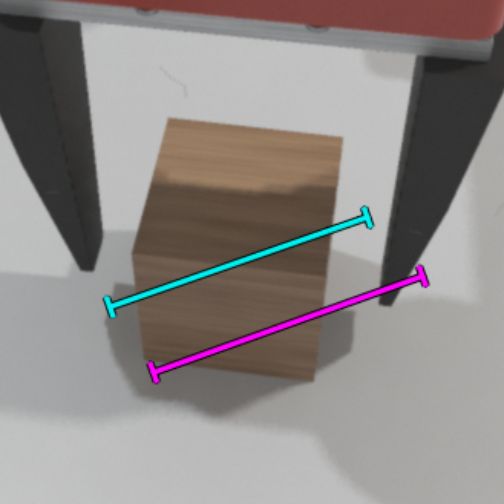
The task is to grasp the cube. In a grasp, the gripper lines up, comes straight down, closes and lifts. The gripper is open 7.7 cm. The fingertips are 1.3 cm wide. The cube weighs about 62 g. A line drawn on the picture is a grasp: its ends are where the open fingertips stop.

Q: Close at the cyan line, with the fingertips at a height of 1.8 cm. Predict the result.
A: It's held firmly, and lifts cleanly.
